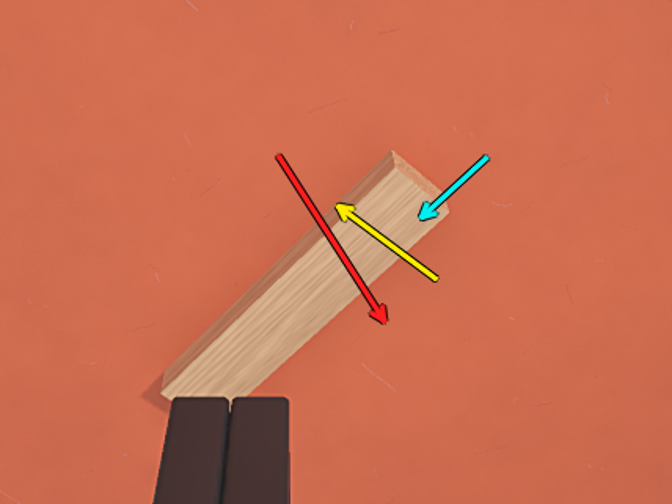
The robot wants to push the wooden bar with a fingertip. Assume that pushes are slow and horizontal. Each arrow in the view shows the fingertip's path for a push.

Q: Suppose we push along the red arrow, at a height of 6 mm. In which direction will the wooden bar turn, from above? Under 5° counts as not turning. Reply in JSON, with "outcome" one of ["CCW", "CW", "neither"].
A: {"outcome": "CW"}
